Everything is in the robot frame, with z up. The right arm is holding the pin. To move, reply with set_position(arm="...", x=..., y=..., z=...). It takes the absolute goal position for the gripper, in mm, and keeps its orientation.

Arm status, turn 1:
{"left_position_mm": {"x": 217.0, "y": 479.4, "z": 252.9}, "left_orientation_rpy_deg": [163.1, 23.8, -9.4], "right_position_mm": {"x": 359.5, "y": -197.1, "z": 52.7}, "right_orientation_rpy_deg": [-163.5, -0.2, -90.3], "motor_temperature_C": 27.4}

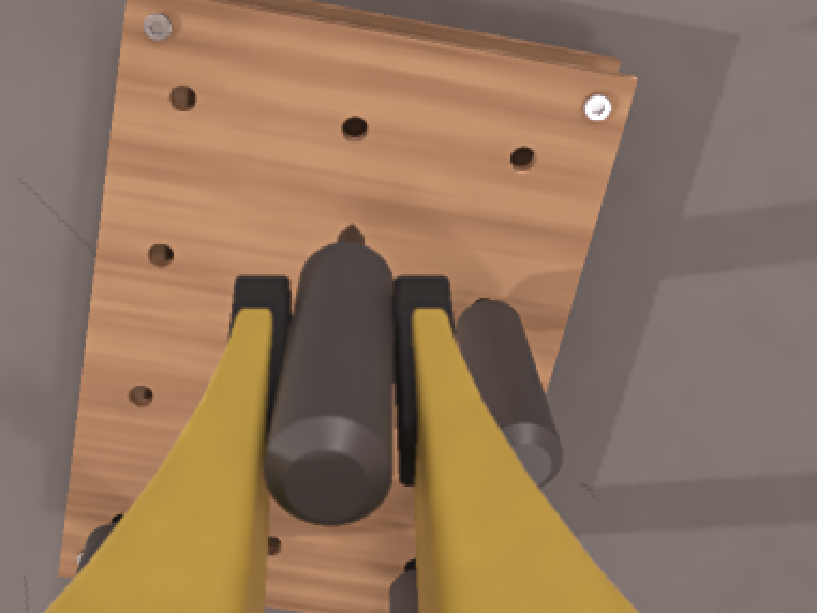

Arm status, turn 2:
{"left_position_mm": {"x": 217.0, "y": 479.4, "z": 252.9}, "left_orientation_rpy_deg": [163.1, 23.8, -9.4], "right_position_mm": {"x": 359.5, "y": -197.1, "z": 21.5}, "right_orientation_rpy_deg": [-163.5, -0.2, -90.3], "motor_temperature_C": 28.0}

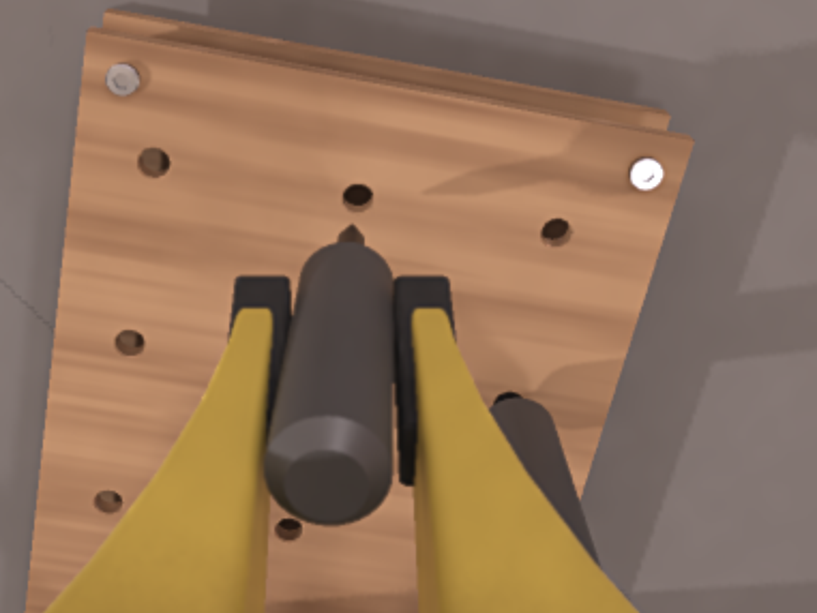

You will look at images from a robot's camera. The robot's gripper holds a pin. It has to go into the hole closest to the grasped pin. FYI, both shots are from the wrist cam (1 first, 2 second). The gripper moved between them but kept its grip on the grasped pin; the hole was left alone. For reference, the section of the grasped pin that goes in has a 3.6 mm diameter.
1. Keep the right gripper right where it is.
set_position(arm="right", x=359.5, y=-197.1, z=21.5)

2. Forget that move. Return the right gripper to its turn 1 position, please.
set_position(arm="right", x=359.5, y=-197.1, z=52.7)
